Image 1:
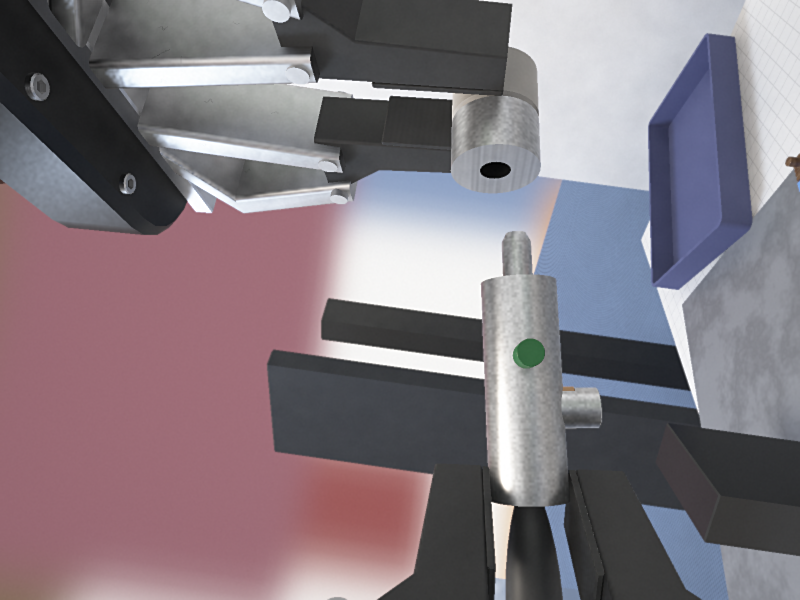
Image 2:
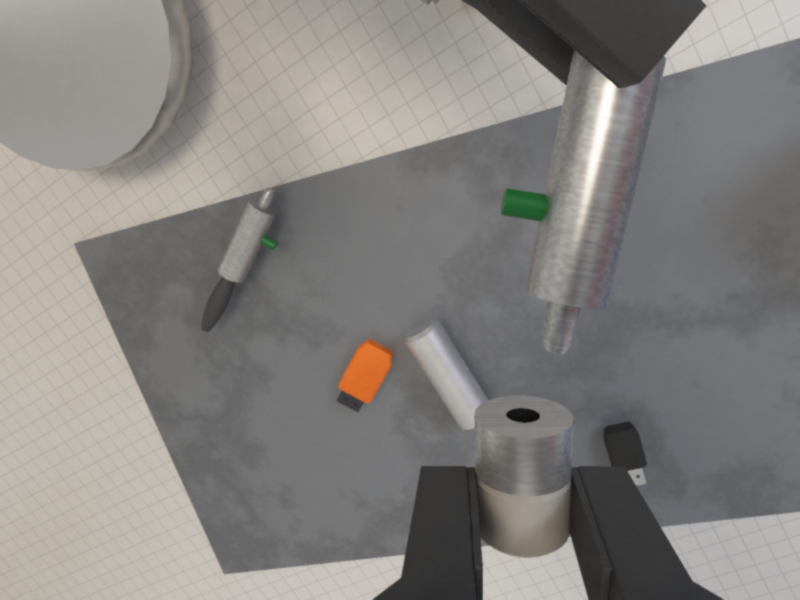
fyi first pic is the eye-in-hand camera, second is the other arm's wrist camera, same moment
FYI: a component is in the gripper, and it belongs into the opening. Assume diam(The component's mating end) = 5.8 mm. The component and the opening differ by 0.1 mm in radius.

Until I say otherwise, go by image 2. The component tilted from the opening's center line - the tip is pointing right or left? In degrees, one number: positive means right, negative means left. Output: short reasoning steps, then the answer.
Tip at (554, 350)
30 mm back along its center line: (590, 184)
If it were straight, that would be at (558, 182)
The difference has a component of 33.1 px right
At about 6.12 px/mm, that's 33.1 / 6.12 = 5.4 mm
Its back end leans asin(5.4 / 30) = 10° that way, so its tip points left
=> -10
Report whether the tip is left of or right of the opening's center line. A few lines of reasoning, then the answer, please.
Tip at (554, 350), opening at (523, 415)
Gap along the axis ≈ 10.7 mm
Pushed straight in, it lands at (552, 404)
Its miss has a component of 29.8 px right
Scale that way ≈ 5.62 px/mm
Offset = 29.8 / 5.62 = 5.3 mm
=> right
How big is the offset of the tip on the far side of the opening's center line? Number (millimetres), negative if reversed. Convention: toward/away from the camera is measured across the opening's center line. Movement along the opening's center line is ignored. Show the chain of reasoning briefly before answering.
Image 2: tip at (554, 350), opening at (523, 415)
Image 1: tip at (515, 233), opening at (495, 170)
Let g be the gap along the axis, d the offset away from image 2's camera, and s the offset to the right in image 2
s ≈ 5.3 mm
In image 2 it looks 11.9 mm out along the axis: 0.9 g + 0.43 d - 0.01 s = 11.9
In image 1 it looks 3.9 mm across the axis (right is positive): 0.97 d - 0.23 s = 3.9
Solving: g = 10.8 mm, d = 5.3 mm
=> +5.3
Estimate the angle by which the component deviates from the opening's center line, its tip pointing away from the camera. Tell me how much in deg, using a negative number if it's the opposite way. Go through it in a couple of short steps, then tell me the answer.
If it were straight, the component would be seen about 71° from end-on
It's seen about 76° from end-on
Its back end leans 76 - 71 = 5° away from the camera, so its tip points toward the camera
=> -5
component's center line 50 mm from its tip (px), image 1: (528, 495)
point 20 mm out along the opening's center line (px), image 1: (495, 263)
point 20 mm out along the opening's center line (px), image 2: (524, 308)
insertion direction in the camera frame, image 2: [0.04, 0.97, 0.25]
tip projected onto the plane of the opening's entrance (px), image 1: (514, 186)
